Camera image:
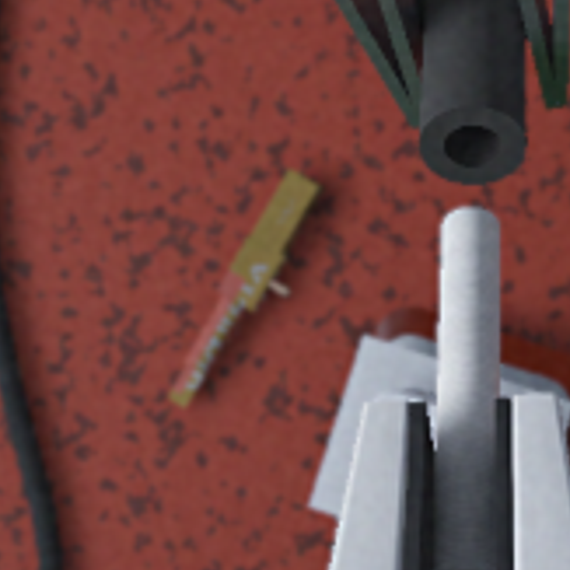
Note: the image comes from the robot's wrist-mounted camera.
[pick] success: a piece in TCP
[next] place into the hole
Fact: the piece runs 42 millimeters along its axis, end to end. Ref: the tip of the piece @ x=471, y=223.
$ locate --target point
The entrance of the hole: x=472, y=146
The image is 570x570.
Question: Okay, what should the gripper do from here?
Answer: It's lined up and straight, so slide it straight in.
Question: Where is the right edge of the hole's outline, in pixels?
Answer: x=501, y=147
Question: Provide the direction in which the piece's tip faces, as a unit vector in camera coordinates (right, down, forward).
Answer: [-0.02, -0.69, 0.72]
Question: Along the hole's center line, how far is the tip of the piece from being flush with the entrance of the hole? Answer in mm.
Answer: 11.2 mm
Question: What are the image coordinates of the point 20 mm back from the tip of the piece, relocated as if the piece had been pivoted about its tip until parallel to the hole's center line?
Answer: x=469, y=379
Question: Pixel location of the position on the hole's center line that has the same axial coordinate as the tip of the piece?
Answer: x=471, y=223
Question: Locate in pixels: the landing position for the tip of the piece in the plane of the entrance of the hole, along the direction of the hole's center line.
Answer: x=472, y=146
